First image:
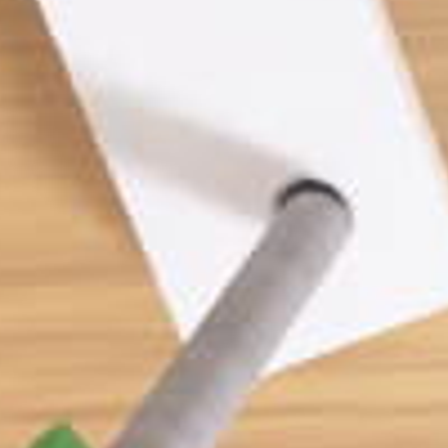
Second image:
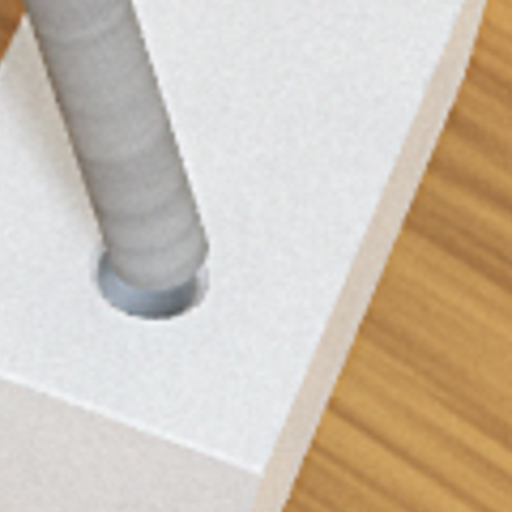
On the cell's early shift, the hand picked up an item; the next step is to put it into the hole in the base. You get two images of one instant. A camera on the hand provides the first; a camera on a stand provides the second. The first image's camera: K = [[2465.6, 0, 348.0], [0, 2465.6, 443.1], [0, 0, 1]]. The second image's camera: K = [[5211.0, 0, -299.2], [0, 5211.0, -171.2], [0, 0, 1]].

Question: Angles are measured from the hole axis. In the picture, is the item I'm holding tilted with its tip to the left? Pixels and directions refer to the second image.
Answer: No
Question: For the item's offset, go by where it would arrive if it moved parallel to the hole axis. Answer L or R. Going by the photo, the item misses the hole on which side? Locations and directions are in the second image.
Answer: R
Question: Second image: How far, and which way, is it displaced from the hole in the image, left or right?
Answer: 1 mm right
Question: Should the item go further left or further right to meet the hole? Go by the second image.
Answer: left
